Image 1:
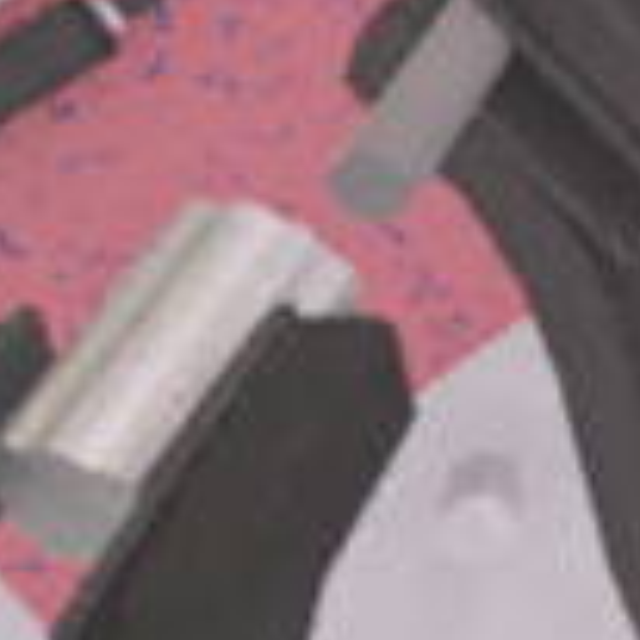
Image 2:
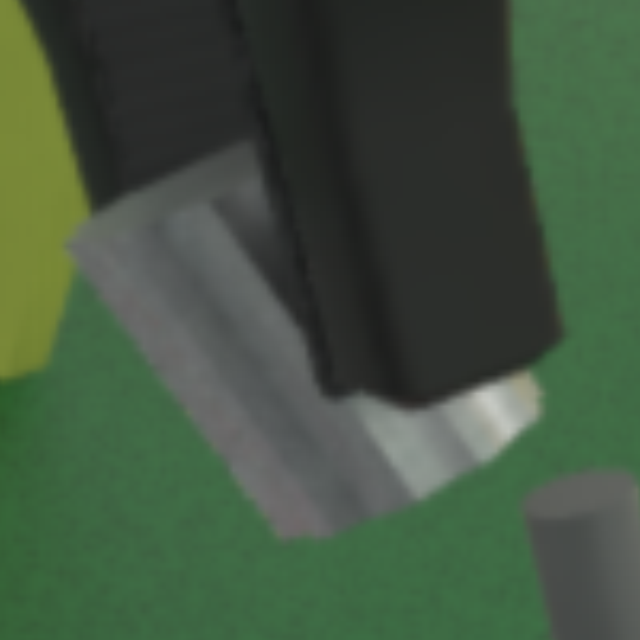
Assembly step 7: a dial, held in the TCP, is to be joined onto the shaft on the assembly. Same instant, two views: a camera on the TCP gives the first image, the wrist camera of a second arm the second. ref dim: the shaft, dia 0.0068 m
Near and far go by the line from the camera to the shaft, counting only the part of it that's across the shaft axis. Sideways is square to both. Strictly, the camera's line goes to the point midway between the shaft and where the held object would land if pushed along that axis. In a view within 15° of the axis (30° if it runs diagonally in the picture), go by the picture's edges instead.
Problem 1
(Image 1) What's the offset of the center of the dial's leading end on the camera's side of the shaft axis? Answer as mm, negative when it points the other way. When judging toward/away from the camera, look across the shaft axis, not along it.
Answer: -9.6

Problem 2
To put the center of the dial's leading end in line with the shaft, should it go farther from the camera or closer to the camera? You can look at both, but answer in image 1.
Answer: Closer

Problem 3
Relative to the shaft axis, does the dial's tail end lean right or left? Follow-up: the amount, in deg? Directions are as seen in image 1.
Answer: Left, 1°

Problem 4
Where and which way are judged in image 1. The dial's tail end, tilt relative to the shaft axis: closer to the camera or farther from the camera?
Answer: Farther

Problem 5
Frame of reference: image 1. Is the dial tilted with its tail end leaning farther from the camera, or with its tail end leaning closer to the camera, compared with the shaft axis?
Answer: Farther
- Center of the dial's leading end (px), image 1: [267, 270]
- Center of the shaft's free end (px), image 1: [370, 187]
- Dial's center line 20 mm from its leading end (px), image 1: [103, 488]
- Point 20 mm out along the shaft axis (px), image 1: [255, 355]
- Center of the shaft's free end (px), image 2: [579, 493]
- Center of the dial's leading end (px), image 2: [414, 462]
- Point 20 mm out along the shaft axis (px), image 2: [518, 217]
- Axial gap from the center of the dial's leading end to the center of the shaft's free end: 2.8 mm
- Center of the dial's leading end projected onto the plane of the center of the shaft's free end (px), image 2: [423, 499]
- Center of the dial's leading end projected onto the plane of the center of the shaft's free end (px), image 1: [282, 248]

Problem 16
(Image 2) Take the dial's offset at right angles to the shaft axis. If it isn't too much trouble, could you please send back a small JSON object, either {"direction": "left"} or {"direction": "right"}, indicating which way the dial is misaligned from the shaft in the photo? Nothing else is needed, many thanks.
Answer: {"direction": "left"}

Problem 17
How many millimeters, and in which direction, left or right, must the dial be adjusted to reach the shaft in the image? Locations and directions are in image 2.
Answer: 8.6 mm, right
